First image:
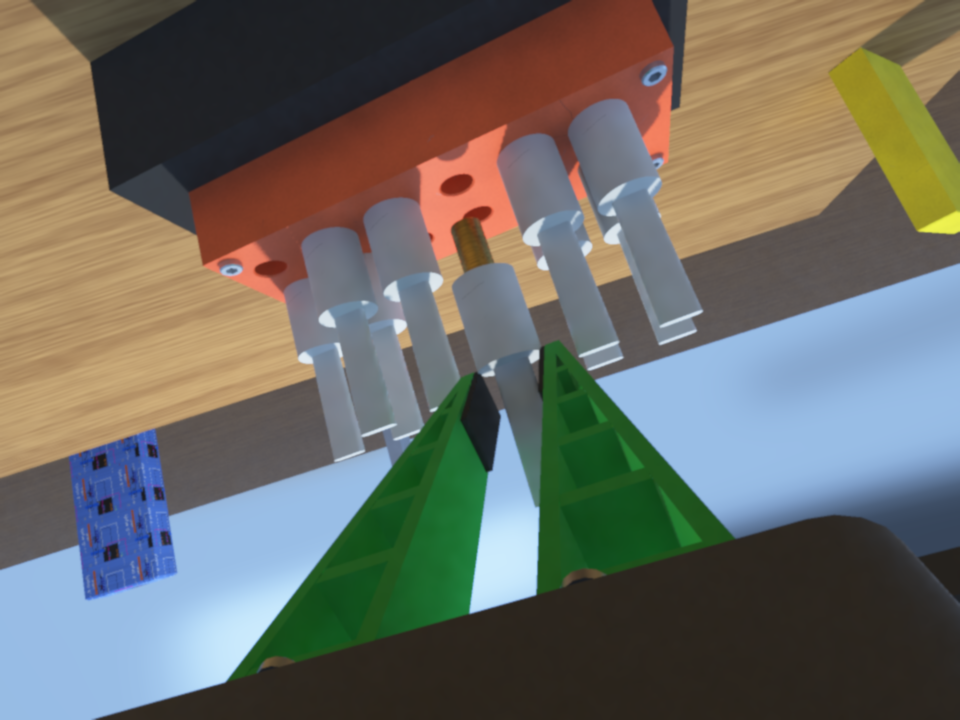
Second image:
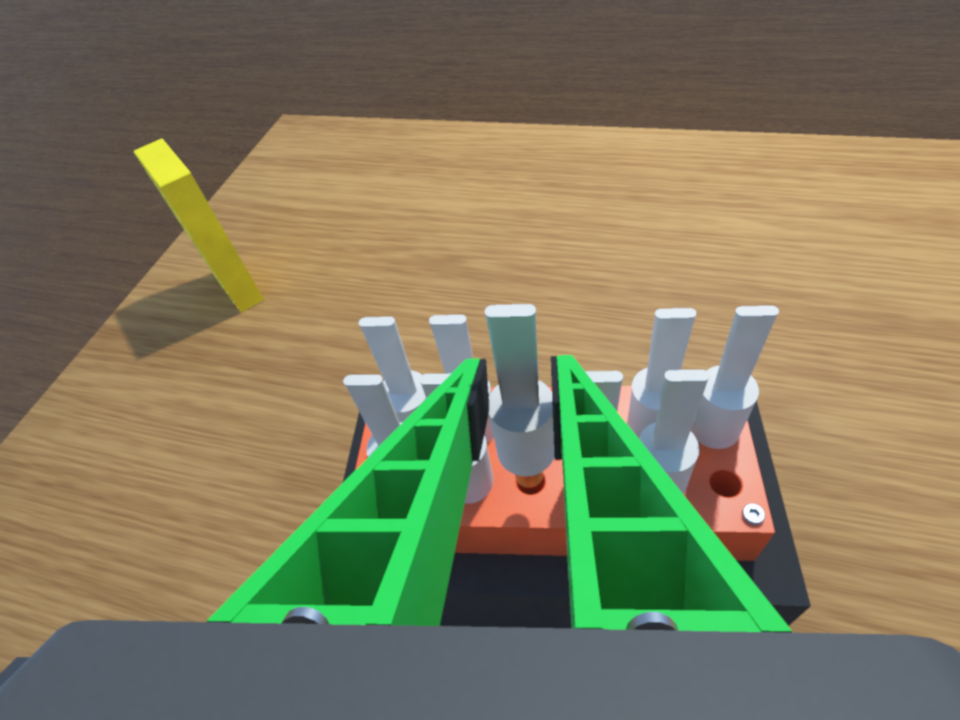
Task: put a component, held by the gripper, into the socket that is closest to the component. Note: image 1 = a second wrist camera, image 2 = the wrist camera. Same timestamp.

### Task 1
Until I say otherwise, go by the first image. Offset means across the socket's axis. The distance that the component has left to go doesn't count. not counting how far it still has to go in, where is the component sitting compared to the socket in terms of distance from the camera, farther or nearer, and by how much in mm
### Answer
nearer, 6.1 mm
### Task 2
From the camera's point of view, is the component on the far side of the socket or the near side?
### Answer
The near side
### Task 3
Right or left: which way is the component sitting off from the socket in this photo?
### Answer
left
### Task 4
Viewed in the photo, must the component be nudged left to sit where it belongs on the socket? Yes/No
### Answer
No
